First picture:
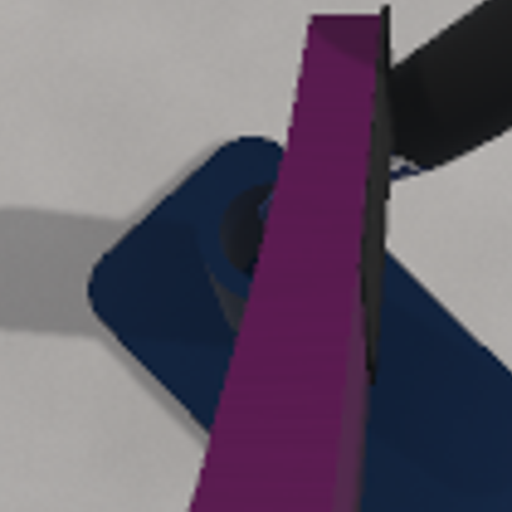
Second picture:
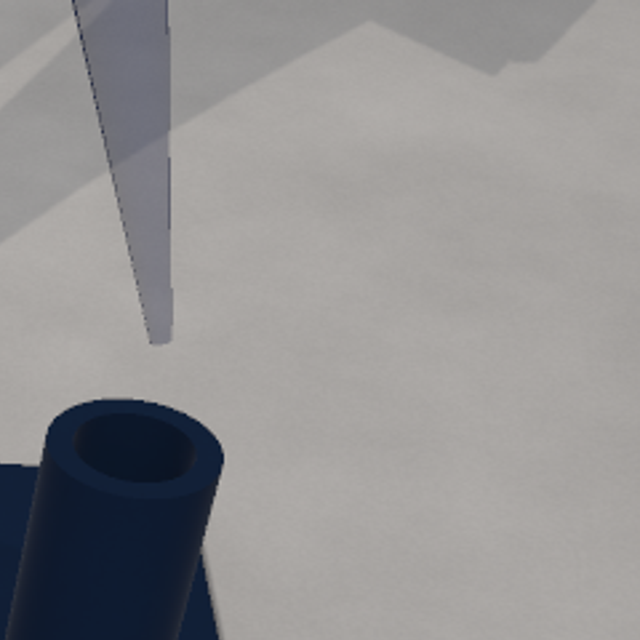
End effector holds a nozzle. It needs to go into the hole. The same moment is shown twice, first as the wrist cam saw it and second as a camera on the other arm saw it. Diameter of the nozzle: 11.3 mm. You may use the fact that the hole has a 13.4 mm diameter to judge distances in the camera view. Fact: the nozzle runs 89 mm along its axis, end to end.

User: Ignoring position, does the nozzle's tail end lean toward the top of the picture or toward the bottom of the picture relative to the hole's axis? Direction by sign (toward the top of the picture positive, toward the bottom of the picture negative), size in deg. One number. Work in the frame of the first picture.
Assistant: +1
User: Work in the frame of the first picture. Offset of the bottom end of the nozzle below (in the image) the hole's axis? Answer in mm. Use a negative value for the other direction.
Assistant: +0.4
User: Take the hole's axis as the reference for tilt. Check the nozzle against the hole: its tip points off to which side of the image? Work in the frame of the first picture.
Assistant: Left
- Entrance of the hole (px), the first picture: [269, 231]
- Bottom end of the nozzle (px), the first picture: [265, 212]
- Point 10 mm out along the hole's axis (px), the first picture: [266, 215]
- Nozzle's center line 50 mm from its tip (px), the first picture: [431, 108]
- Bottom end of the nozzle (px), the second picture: [160, 341]
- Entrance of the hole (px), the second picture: [134, 447]
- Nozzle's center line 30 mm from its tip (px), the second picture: [127, 60]
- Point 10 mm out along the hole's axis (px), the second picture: [152, 370]
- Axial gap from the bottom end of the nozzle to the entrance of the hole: 13.5 mm
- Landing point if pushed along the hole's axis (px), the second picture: [136, 446]
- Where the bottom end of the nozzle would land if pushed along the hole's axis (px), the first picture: [269, 234]
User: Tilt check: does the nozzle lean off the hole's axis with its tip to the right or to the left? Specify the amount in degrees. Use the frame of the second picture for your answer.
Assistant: Right, 18 degrees
